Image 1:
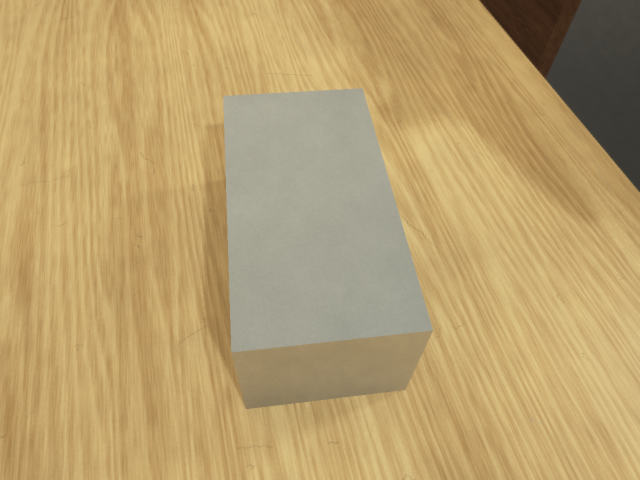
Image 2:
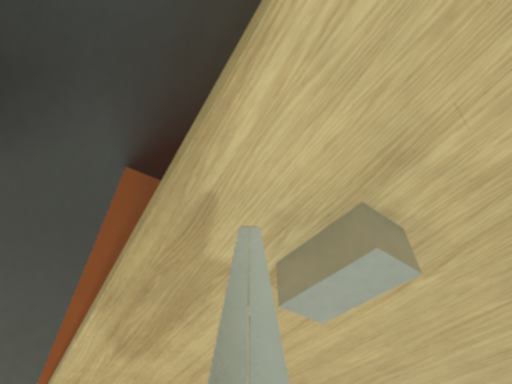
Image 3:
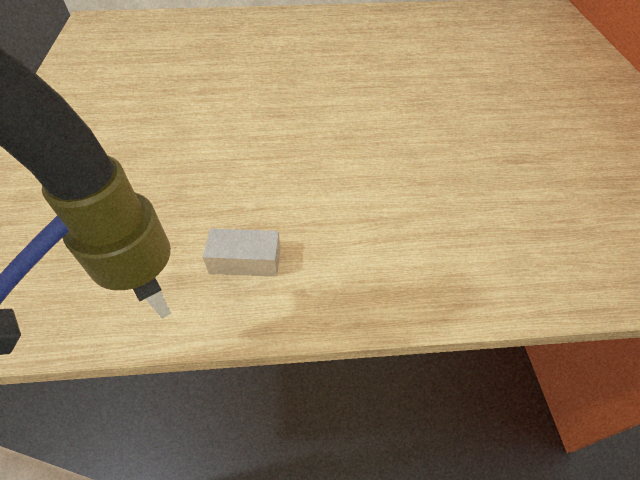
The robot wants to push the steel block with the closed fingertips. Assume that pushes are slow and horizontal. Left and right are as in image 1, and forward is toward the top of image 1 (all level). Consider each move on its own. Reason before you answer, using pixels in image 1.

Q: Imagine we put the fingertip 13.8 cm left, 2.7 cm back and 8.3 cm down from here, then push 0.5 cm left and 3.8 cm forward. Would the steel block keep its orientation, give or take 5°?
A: Center of mass: (309, 234)
Path: (336, 445) to (319, 326)
The line of the push goes through the center of mass.
That leaves almost no lever to turn it.
Answer: Yes

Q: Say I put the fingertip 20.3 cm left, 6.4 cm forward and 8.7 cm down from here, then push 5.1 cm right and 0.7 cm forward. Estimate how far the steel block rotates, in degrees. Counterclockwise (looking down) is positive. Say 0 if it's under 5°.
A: Center of mass: (309, 234)
Path: (168, 209) to (297, 199)
Looking along the push, its line passes 3.1 cm left of the center of mass.
Pushing on the left turns it clockwise.
Answer: -29

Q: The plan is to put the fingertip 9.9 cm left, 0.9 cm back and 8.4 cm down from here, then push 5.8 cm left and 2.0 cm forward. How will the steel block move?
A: Center of mass: (309, 234)
Path: (459, 385) to (277, 324)
Looking along the push, its line passes 3.0 cm left of the center of mass.
Pushing on the left turns it clockwise.
Answer: It slides, and turns clockwise by about 35° (seen from above).

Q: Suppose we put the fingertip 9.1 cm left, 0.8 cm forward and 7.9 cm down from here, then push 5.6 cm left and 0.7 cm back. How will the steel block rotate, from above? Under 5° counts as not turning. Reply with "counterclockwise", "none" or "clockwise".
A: Center of mass: (309, 234)
Path: (477, 331) to (306, 350)
Looking along the push, its line passes 3.9 cm left of the center of mass.
Pushing on the left turns it clockwise.
Answer: clockwise
